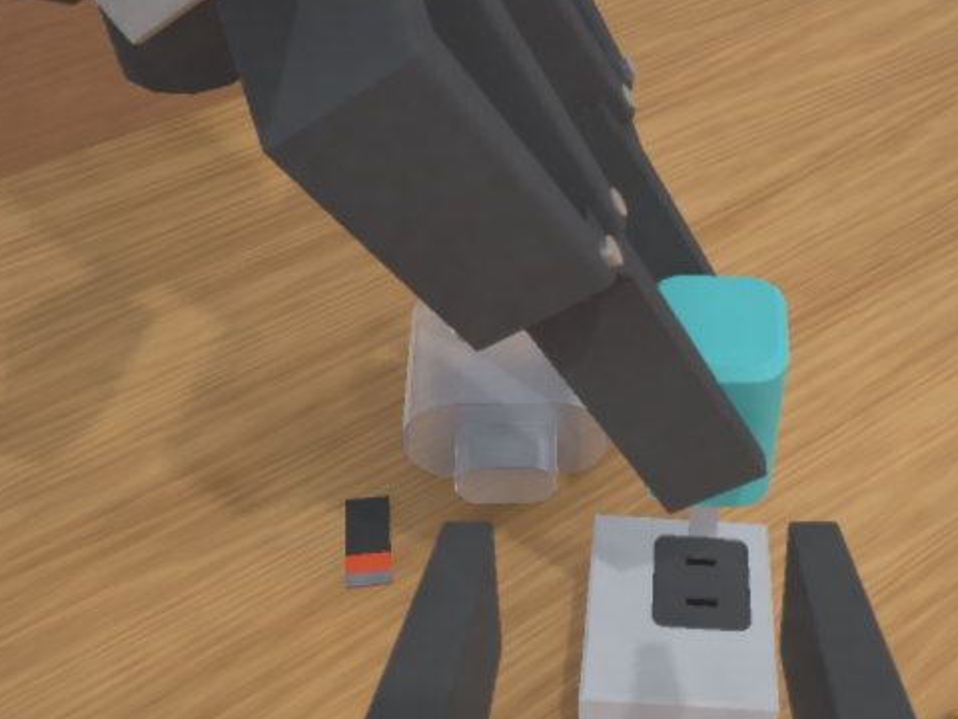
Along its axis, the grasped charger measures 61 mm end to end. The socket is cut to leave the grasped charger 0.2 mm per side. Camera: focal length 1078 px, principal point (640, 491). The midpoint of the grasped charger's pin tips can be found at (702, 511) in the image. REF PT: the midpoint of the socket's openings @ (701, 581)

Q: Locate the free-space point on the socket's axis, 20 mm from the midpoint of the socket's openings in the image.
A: (709, 525)
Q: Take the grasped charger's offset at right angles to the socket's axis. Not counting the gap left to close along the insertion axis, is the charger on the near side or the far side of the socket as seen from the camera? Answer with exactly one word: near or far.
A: far
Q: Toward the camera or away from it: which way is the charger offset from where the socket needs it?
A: Away
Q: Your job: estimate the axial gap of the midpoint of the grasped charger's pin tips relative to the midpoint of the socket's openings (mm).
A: 21 mm
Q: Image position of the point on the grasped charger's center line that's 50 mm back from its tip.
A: (713, 359)
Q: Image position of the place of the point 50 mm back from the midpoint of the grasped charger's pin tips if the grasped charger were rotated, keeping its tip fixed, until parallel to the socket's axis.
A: (726, 337)
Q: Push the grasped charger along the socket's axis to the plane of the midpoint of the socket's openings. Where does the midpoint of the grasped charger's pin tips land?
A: (694, 570)
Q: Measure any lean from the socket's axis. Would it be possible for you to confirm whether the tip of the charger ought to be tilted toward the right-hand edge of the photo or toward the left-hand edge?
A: It ought to be tilted toward the left-hand edge.
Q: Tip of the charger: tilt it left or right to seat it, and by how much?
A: Left by 2°
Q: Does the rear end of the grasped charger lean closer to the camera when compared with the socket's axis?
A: Yes
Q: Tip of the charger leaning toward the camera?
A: No
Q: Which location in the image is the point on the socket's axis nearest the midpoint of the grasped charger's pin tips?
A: (709, 522)
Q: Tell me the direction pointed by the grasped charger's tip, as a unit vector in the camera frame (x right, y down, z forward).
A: [0.00, 0.60, 0.80]
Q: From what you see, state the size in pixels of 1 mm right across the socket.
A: 4.1
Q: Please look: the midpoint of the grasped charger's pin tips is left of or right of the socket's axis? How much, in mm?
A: Left, 2 mm
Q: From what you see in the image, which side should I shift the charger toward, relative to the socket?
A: The right
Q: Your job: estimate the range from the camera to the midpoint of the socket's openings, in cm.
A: 26.3 cm
